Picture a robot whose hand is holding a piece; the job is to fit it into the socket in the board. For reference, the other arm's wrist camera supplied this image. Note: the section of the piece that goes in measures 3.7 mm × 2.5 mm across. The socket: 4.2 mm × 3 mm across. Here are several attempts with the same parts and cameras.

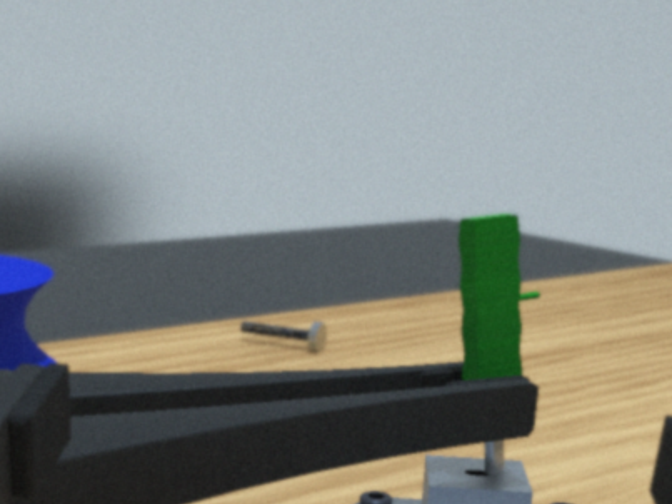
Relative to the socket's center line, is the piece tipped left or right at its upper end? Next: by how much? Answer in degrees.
left, 6.7 deg

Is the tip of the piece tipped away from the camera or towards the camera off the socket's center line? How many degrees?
towards, 2.8 deg

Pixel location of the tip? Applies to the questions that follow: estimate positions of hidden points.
(494, 472)

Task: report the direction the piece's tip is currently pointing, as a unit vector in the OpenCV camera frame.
[0.07, 0.96, 0.25]

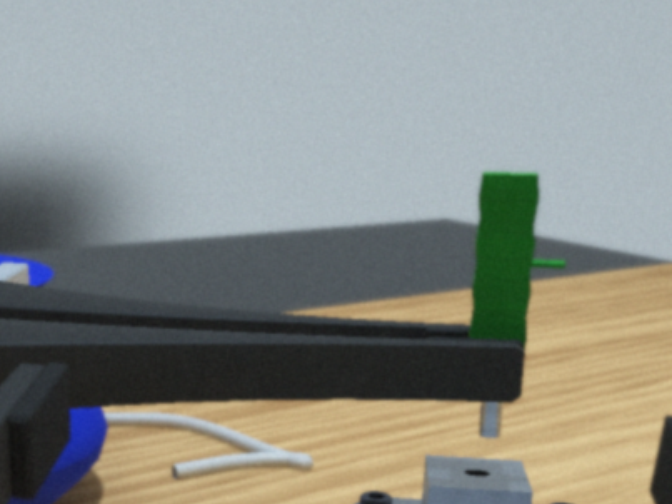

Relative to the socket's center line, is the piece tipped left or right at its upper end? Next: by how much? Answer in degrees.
left, 1.1 deg

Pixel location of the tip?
(489, 435)

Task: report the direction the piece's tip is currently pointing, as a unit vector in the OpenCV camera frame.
[-0.01, 0.95, 0.32]

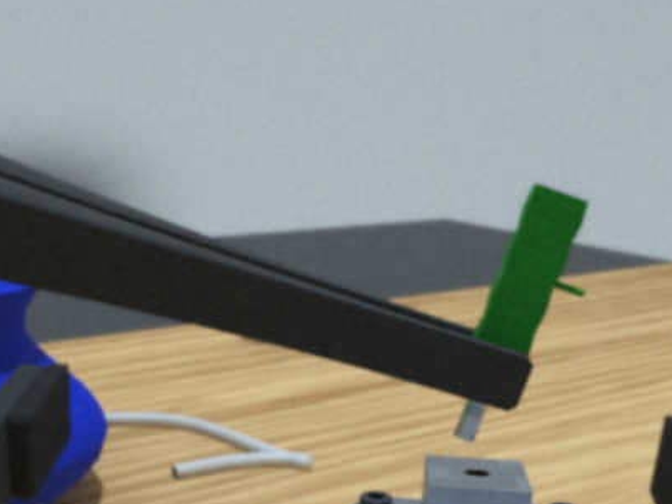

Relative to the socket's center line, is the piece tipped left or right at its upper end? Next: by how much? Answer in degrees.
right, 15.8 deg

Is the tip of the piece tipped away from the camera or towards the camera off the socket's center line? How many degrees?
towards, 6.4 deg

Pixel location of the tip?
(463, 438)

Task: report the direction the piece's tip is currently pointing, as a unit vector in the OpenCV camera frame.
[-0.32, 0.91, 0.26]
